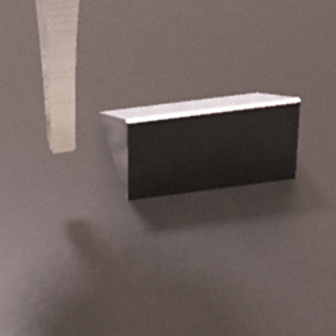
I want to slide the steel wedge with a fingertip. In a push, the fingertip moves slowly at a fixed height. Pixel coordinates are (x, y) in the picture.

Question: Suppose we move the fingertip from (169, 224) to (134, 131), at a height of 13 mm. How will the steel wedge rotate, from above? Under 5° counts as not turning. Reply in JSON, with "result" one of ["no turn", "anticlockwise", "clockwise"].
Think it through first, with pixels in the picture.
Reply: In the picture, it goes mostly up.
The center of mass is at (200, 133). Projected to the push's height, it's at (200, 126).
The push's line passes left of the center of mass.
Pushing up, left of the center of mass, turns it clockwise.
Answer: {"result": "clockwise"}
